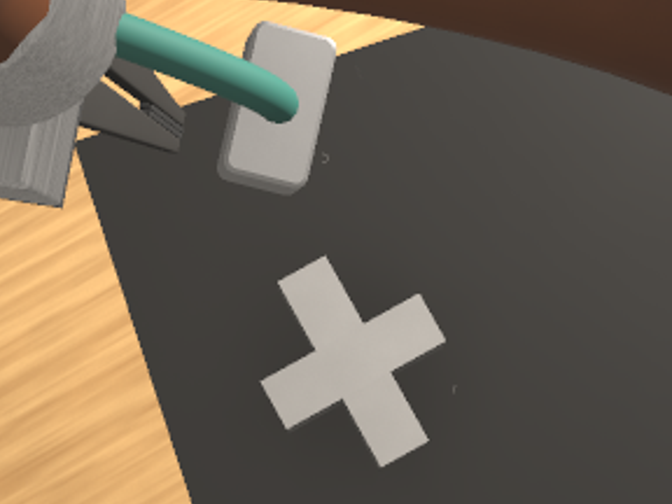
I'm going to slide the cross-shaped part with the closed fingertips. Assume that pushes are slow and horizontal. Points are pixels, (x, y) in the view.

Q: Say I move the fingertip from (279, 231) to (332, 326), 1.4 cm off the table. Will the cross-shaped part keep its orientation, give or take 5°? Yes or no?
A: Yes
